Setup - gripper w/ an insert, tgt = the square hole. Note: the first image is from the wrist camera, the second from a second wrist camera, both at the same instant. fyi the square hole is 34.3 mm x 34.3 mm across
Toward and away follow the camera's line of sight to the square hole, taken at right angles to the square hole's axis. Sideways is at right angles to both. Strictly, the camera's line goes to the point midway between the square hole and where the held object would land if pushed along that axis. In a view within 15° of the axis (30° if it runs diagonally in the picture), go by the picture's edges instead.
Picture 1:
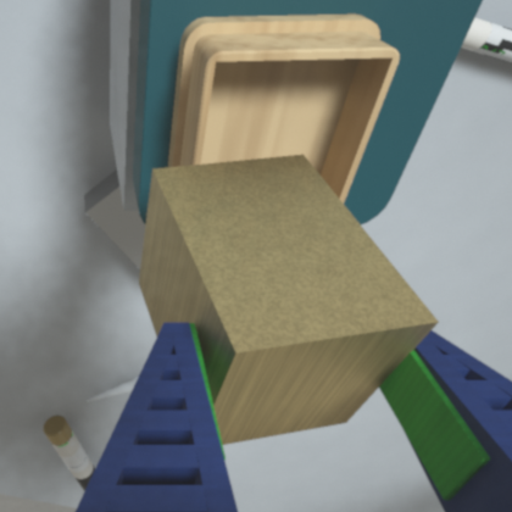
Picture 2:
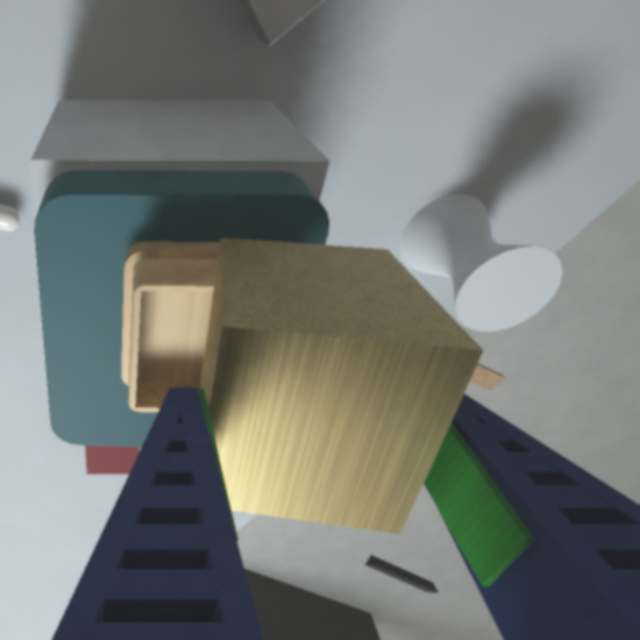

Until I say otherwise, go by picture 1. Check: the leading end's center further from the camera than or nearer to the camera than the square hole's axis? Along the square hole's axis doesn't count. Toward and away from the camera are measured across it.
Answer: Further
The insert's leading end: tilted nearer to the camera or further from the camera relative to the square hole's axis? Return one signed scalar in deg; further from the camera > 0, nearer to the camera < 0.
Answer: -11
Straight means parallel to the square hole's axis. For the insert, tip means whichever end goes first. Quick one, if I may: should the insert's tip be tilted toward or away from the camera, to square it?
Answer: Away
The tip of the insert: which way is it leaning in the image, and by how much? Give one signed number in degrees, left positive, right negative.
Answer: 2°
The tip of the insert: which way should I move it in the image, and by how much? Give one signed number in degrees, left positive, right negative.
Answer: -2°
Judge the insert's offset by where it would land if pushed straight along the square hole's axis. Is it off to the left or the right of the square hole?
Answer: left
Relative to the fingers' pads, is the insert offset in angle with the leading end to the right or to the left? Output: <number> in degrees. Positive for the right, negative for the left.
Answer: -11
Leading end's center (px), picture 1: (212, 225)
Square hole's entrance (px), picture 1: (281, 148)
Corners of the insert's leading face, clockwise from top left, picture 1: (152, 169), (303, 154), (258, 267), (138, 283)
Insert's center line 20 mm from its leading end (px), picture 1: (245, 288)
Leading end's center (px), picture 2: (285, 318)
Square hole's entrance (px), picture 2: (208, 355)
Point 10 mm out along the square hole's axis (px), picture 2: (213, 380)
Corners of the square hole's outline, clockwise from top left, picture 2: (140, 290), (296, 292), (265, 410), (134, 407)
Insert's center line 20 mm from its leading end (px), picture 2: (296, 359)
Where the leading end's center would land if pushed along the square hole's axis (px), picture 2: (279, 303)
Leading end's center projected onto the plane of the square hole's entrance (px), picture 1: (207, 210)
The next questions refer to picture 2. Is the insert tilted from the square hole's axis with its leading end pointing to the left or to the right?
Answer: Right
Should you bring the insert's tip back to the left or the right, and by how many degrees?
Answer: The left, 5°
